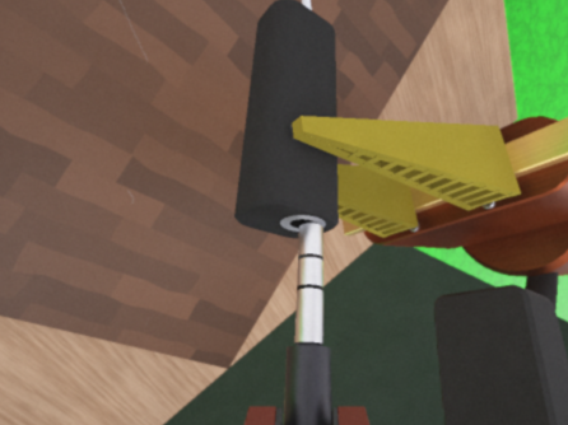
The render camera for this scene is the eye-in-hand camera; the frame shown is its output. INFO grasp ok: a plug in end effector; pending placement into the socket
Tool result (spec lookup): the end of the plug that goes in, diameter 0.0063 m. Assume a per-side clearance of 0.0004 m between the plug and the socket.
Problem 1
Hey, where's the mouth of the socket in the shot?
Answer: (303,223)
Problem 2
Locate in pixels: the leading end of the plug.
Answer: (311,224)
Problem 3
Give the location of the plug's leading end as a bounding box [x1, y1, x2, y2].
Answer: [302, 221, 319, 228]
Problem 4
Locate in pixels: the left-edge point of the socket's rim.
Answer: (289,223)
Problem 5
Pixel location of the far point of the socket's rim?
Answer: (303,228)
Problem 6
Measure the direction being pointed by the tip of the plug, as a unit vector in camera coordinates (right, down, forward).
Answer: [0.02, -0.87, 0.50]
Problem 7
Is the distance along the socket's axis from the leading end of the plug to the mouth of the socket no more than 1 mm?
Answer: Yes
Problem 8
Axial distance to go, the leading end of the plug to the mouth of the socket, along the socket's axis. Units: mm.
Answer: 0 mm
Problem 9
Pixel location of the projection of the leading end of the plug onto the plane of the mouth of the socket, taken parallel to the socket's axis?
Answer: (311,223)
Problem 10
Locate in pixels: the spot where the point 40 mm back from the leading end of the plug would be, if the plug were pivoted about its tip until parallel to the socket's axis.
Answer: (308,399)
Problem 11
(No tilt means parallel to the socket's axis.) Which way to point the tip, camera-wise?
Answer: Toward the camera.
